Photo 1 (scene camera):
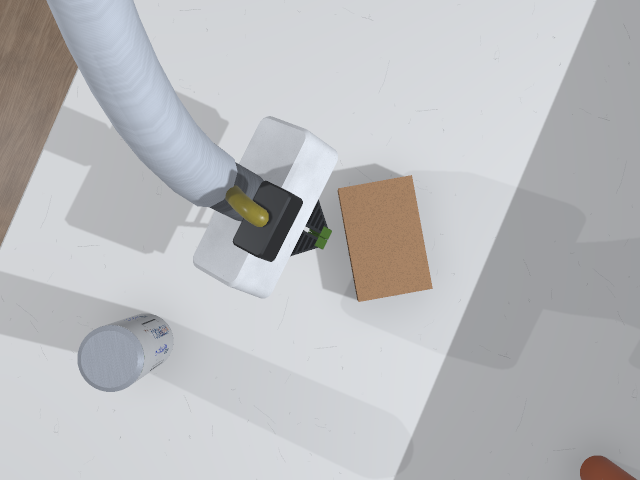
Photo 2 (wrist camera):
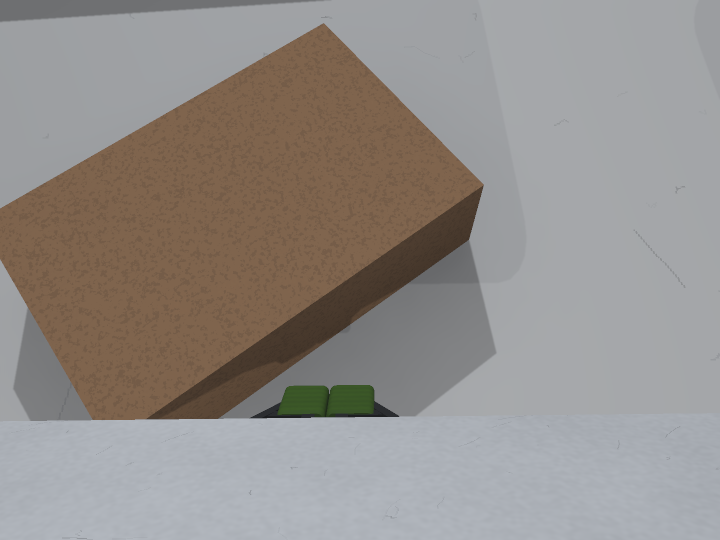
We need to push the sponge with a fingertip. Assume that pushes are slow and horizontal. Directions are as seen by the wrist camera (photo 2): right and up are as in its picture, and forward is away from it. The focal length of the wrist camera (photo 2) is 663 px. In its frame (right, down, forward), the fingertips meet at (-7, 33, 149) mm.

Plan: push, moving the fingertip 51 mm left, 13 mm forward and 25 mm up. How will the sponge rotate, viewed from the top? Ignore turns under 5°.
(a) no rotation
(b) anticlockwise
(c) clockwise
c

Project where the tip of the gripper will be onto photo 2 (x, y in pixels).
(124, 301)

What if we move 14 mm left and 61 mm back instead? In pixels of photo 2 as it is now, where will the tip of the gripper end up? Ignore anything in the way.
(207, 514)

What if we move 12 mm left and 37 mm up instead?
(276, 252)
